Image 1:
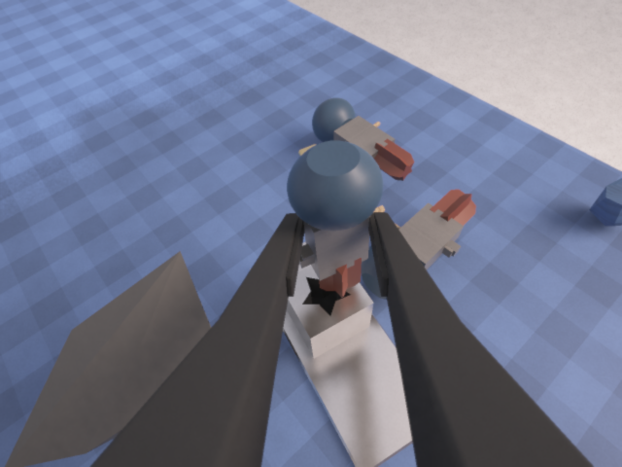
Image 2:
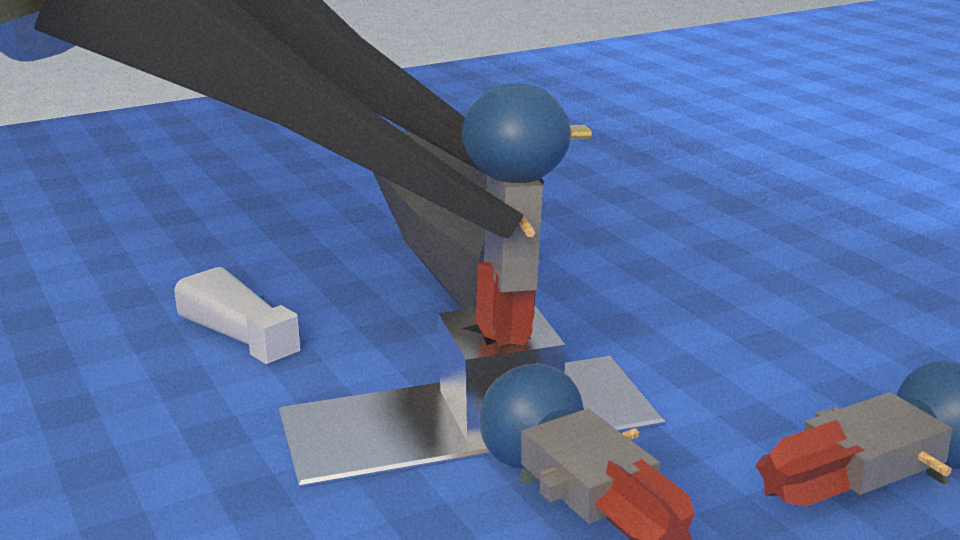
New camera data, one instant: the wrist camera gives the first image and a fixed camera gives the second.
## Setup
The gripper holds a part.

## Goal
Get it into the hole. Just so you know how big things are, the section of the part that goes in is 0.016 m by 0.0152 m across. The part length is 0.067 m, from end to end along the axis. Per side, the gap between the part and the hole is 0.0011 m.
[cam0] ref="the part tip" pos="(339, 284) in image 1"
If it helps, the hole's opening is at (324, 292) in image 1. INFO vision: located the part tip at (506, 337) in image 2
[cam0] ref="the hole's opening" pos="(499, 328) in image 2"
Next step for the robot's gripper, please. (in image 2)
Swing the part's top 3° to the left, pivoting on its tip. Turn it 4° anticlockwise, as seen from its top. Move the part 1.8 mm to the left and 6.4 mm away from the viewer. Then guide it straight in.
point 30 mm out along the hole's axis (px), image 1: (322, 252)
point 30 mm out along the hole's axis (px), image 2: (499, 225)
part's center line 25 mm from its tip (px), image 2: (510, 250)
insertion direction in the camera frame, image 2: [0.01, 0.91, 0.41]
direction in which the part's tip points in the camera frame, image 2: [-0.03, 0.92, 0.39]
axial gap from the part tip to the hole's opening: 0.5 mm
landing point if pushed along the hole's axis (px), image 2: (506, 339)
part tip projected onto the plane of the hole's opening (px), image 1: (339, 284)
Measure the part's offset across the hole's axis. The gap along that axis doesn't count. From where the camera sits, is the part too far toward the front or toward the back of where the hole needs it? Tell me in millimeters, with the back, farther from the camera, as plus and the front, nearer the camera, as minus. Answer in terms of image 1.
+3.2 mm
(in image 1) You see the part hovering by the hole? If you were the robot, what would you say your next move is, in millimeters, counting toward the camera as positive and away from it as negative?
+3.2 mm
